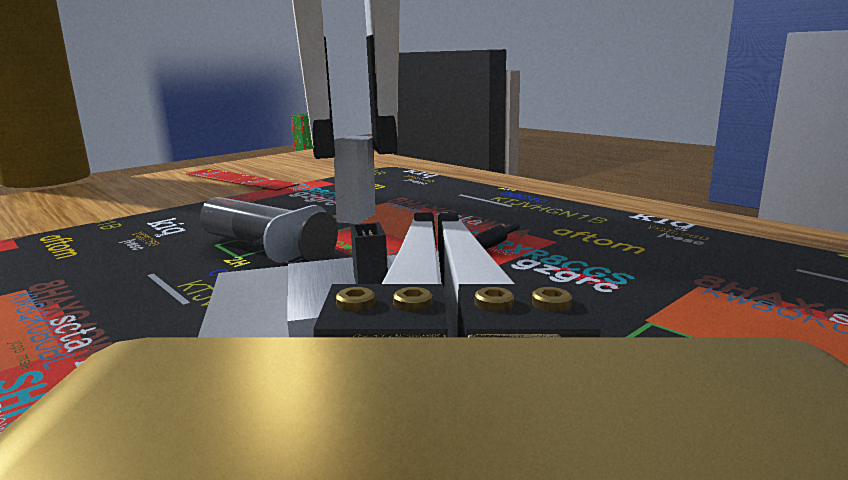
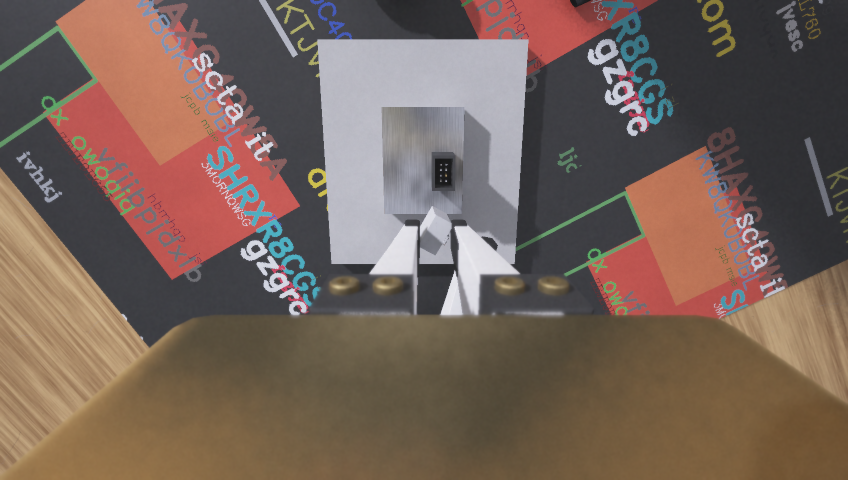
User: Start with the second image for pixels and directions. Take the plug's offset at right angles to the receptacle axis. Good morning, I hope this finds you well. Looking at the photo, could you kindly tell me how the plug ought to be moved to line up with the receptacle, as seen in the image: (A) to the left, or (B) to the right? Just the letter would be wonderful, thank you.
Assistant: B
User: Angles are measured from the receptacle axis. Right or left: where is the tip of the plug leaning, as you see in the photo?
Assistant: left
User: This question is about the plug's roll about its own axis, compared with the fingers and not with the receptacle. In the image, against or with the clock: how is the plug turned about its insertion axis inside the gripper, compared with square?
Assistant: with the clock
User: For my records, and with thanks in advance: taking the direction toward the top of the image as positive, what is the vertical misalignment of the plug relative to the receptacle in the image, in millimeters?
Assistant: -20 mm
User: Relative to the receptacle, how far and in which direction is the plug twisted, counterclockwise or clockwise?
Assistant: It's twisted 29.4° clockwise.
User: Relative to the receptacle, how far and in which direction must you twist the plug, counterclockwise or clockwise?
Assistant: Twist it 29.4° counterclockwise.
